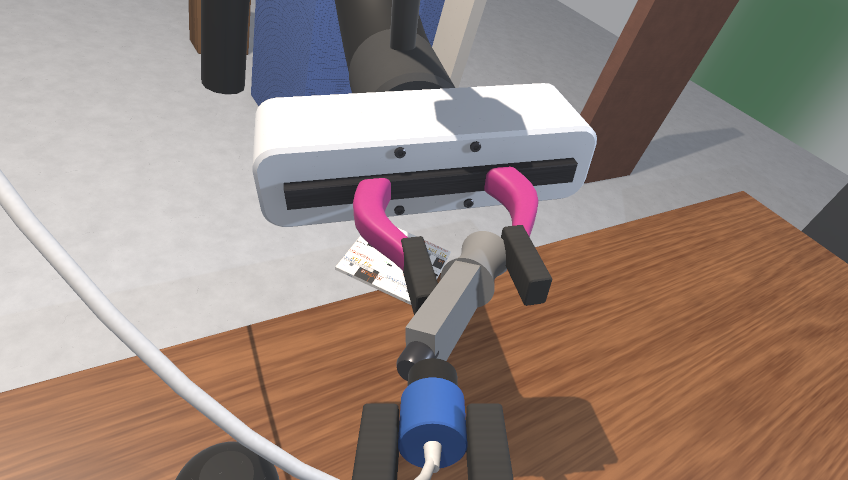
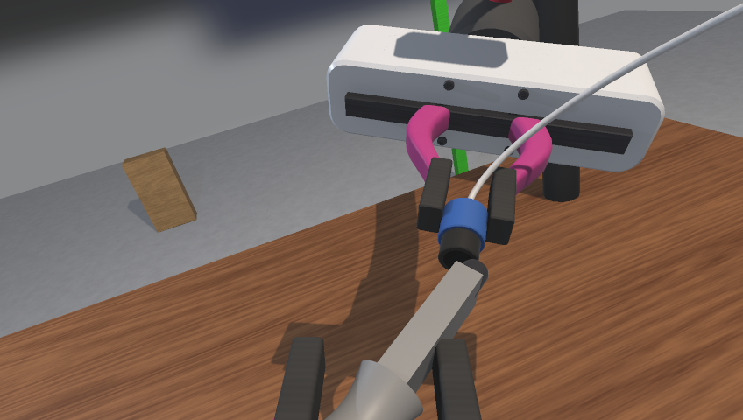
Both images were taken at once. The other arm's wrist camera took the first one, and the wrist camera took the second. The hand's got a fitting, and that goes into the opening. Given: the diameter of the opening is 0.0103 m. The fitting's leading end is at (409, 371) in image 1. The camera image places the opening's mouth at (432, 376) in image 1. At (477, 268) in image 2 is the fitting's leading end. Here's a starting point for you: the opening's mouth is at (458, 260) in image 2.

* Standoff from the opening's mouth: 1.7 mm
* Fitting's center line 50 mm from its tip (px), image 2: (392, 385)
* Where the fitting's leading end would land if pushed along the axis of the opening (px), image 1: (408, 375)
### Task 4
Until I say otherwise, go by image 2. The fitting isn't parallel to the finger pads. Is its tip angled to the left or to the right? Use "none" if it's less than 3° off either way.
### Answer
Right
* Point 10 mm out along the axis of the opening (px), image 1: (432, 352)
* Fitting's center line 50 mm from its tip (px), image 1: (466, 284)
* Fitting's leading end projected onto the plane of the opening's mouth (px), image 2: (477, 264)
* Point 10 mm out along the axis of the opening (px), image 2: (454, 283)
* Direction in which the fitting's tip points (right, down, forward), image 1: [-0.38, 0.42, -0.82]
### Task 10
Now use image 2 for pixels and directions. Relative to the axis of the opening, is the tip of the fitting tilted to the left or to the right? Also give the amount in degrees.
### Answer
Right, 22°
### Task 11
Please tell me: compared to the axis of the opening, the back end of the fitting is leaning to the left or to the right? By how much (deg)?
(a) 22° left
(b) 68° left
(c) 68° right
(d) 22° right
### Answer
a
